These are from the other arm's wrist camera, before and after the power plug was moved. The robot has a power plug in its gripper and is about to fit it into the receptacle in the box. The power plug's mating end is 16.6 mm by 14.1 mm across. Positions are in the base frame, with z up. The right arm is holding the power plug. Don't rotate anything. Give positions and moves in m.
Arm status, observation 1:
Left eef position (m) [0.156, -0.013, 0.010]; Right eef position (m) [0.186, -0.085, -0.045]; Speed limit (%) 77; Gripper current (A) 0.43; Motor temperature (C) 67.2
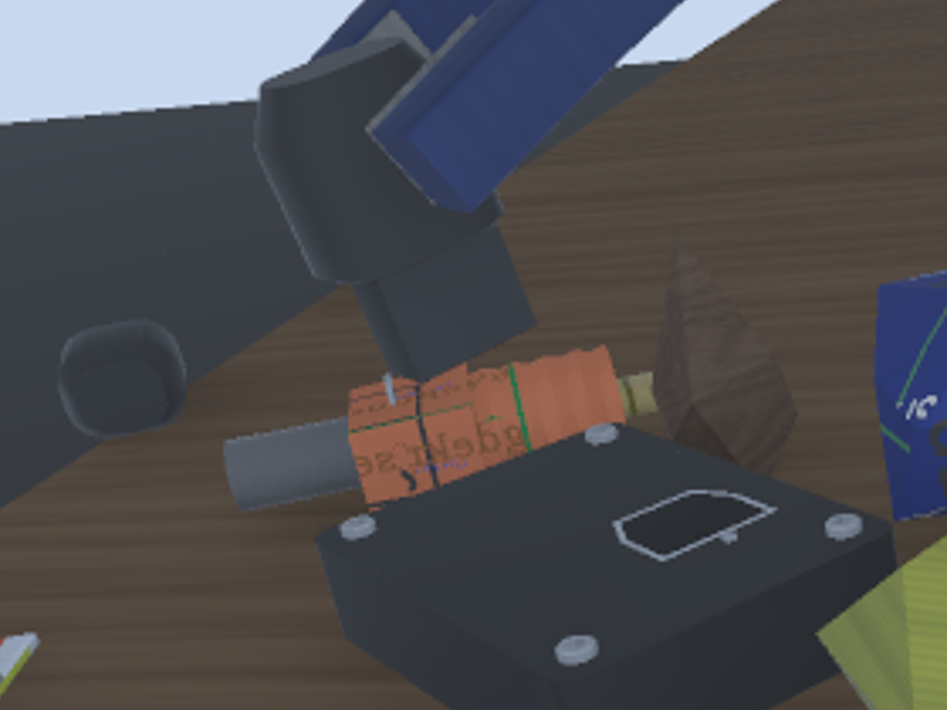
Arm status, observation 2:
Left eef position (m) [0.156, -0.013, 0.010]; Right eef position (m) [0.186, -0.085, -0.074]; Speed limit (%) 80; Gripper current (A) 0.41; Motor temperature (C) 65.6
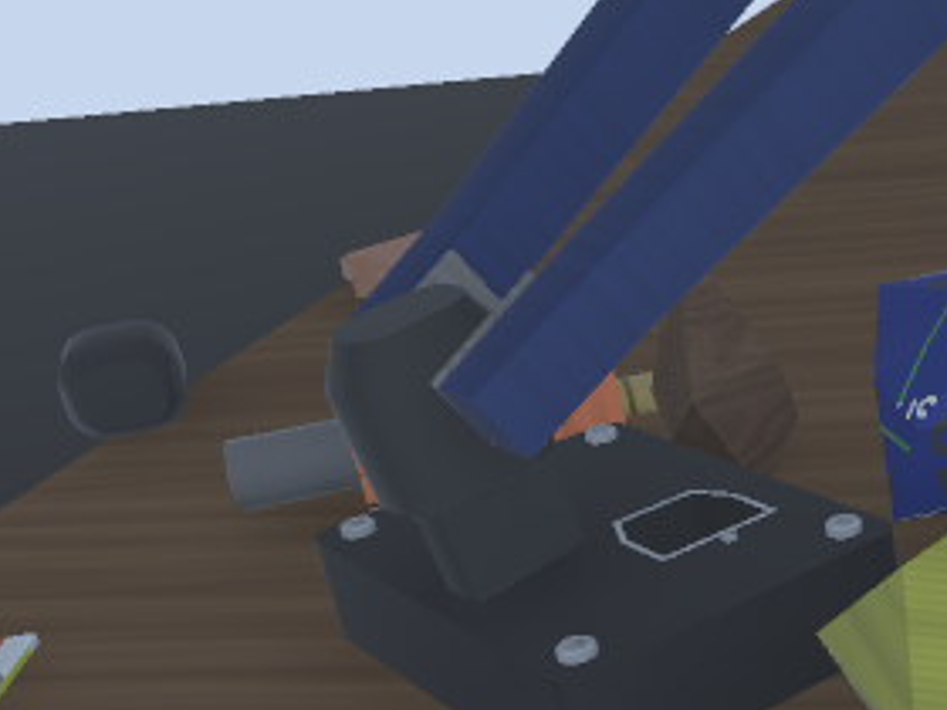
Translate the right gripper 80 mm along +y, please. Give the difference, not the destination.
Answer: [0.000, 0.080, 0.000]

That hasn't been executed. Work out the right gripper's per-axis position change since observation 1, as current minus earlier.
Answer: [0.000, 0.000, -0.029]

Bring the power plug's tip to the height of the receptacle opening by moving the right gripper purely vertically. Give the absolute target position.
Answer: [0.186, -0.085, -0.075]

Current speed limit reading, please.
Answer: 80%
